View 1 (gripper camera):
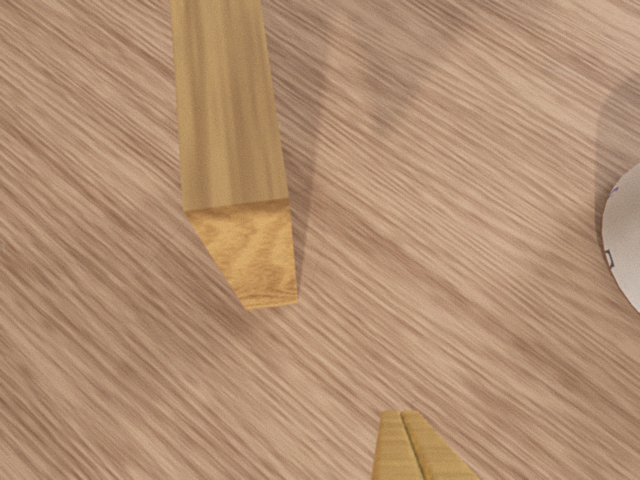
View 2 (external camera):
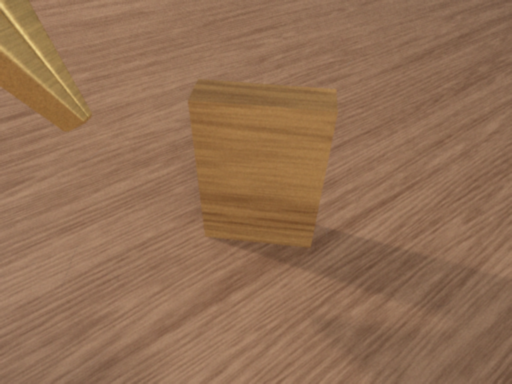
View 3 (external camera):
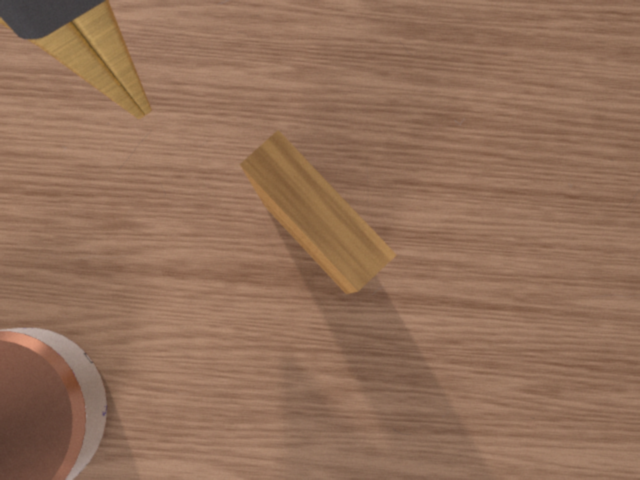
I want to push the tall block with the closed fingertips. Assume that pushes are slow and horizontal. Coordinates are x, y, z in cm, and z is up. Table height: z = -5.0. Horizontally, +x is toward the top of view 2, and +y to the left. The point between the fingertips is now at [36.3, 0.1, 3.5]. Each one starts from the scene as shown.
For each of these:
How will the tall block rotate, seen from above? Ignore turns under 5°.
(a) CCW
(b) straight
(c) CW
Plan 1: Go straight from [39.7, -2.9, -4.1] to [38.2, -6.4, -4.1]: b
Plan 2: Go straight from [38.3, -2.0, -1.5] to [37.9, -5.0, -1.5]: b
